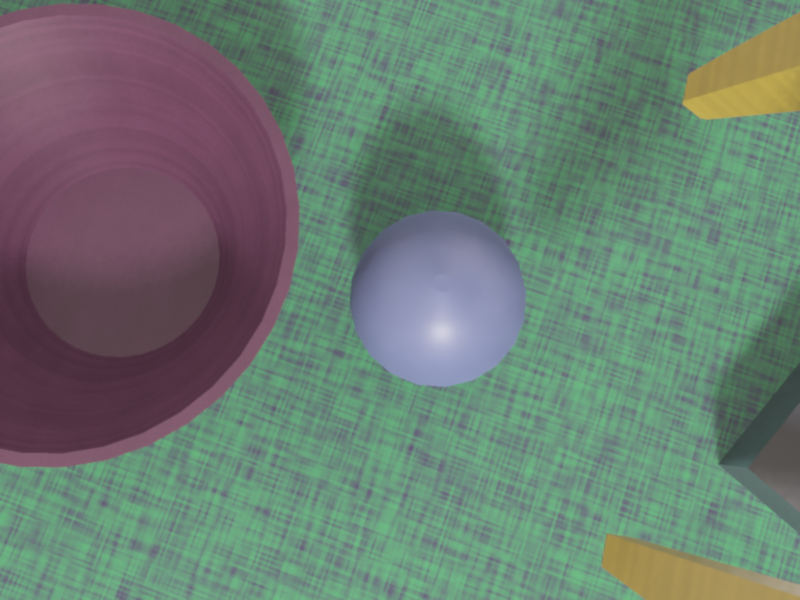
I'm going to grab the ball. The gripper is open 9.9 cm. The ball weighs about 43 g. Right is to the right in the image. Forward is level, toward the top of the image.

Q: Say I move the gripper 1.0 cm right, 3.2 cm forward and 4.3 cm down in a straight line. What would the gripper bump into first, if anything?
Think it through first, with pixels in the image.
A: Path of the gripper's tip: (655, 313) to (637, 223)
Height above the table: 7.8 cm to 3.5 cm
Nothing is in the way.
Answer: Nothing
